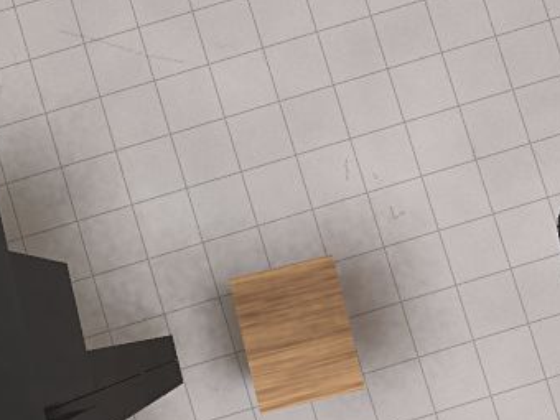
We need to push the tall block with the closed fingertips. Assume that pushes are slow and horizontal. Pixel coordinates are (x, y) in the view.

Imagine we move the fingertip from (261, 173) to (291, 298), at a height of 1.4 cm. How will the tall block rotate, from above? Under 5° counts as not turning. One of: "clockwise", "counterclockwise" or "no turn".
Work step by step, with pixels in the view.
In the view, it goes mostly down.
The center of mass is at (296, 329).
The push's line passes through the center of mass.
Pushing down, through the center of mass, slides it with almost no turn.
Answer: no turn
